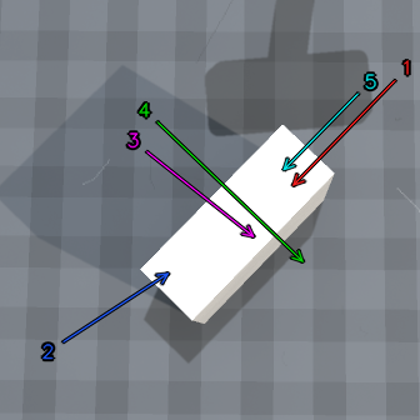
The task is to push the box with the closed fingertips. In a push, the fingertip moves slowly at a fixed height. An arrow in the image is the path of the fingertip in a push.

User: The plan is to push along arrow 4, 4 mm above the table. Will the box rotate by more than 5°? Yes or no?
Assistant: Yes
